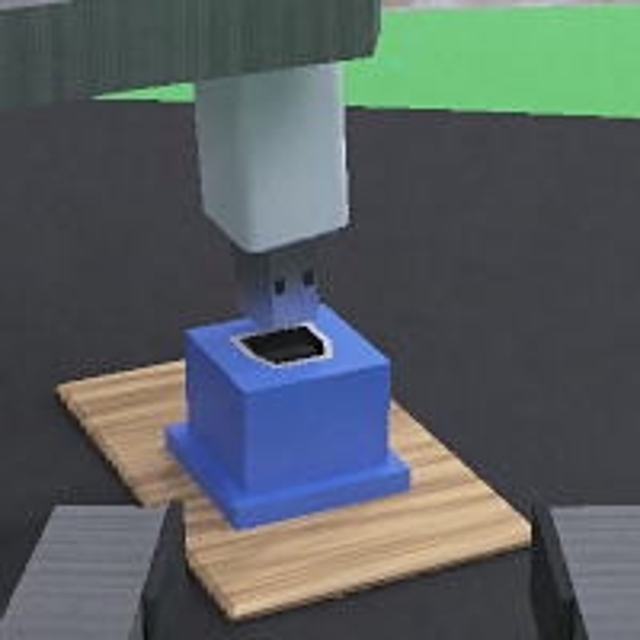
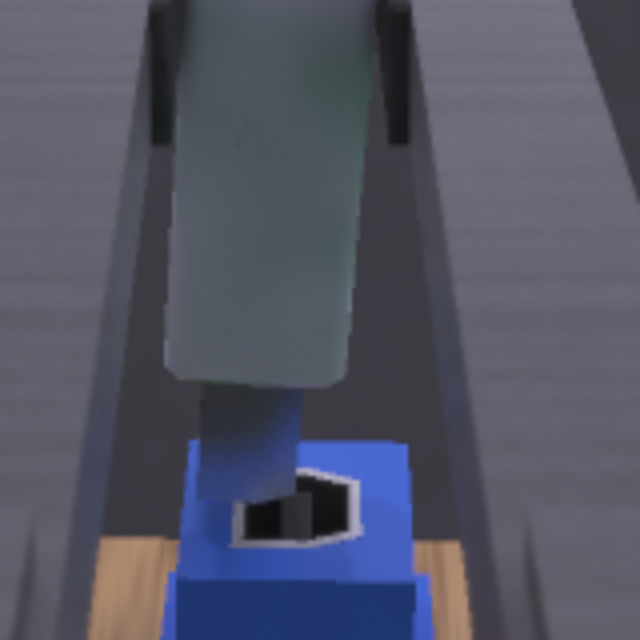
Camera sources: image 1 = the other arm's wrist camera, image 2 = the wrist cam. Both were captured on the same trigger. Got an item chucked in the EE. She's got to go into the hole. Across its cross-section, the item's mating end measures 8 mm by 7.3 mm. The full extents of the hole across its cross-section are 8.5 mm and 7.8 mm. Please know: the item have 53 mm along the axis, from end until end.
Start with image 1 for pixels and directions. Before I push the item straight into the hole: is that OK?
Not yet. Tilt the item's rear end 4° right and 6° away from the camera, pivoting on its bottom. Move the item 4.0 mm towards the camera. Then guide it straight in.
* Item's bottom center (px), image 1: [282, 312]
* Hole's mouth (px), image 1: [286, 346]
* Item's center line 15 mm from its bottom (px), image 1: [274, 195]
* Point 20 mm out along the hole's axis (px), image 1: [287, 179]
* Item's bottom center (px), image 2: [246, 469]
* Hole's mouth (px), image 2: [297, 507]
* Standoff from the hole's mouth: 2.3 mm
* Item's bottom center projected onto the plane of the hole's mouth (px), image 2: [246, 497]
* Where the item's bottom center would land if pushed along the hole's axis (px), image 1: [282, 330]
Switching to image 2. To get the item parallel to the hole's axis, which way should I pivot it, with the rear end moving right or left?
Left
